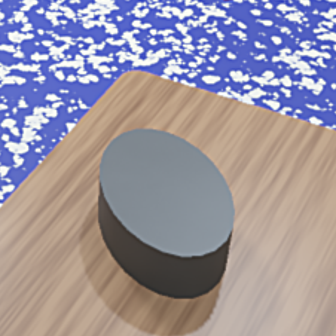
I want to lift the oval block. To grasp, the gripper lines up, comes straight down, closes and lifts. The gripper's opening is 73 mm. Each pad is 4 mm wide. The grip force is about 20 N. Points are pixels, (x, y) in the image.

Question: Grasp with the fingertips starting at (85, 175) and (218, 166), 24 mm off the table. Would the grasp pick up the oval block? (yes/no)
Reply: yes
